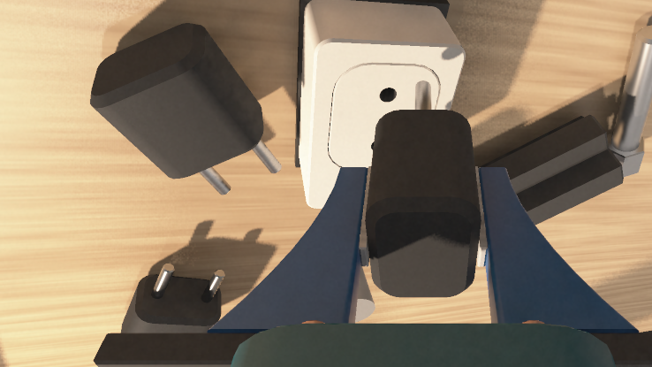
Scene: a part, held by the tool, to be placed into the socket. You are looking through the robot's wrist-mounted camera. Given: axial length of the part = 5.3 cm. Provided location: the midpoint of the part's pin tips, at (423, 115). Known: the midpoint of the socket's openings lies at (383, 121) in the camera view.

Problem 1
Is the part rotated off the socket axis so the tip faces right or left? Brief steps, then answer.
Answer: Tip at (423, 115)
50 mm back along its center line: (423, 249)
If it were straight, that would be at (483, 252)
The difference has a component of 55.0 px left
At about 4.55 px/mm, that's 55.0 / 4.55 = 12.1 mm
Its back end leans asin(12.1 / 50) = 14° that way, so its tip points right
Final answer: Right
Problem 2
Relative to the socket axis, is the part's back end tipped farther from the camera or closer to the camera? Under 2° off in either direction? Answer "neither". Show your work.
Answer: If it were straight, the part would be seen about 42° from end-on
It's seen about 35° from end-on
Its back end leans 42 - 35 = 7° closer to the camera, so its tip points farther from the camera
Final answer: Closer
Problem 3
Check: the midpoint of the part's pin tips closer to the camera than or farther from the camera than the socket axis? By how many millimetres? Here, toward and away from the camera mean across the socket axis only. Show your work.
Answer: Tip at (423, 115), socket at (383, 121)
Gap along the axis ≈ 6.4 mm
Pushed straight in, it lands at (417, 102)
Its miss has a component of 5.4 px closer to the camera
Scale that way ≈ 2.61 px/mm
Offset = 5.4 / 2.61 = 2.1 mm
Final answer: Closer, 2.1 mm
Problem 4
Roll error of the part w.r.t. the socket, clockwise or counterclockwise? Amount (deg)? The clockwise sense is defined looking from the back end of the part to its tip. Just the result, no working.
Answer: Counterclockwise, 11°
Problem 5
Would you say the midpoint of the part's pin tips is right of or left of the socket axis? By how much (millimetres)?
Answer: Right, 11.6 mm
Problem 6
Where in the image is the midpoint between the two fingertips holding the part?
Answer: (423, 175)
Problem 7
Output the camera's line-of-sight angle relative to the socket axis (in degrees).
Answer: 40°
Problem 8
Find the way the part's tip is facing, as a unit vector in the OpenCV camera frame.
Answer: [0.00, -0.70, 0.72]
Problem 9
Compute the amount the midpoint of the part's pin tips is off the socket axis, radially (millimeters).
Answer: 11.7 mm
